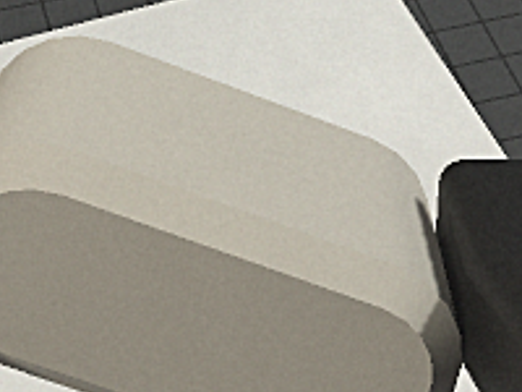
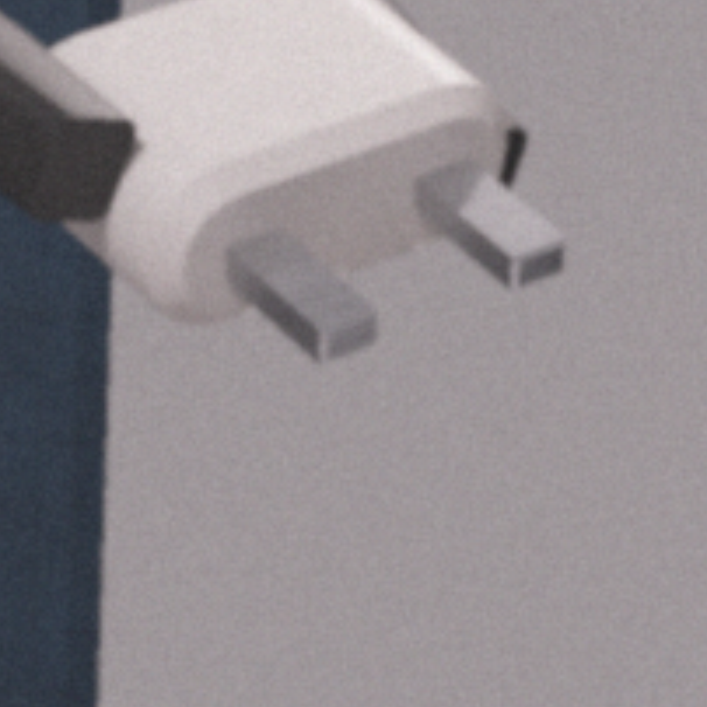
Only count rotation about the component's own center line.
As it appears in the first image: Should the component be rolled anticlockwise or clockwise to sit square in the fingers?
Anticlockwise

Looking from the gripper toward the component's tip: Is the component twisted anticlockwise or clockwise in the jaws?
Clockwise

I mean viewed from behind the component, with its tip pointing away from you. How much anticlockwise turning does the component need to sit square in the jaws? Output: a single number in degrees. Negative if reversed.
21

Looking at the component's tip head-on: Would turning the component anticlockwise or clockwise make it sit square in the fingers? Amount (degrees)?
Clockwise, 21 degrees
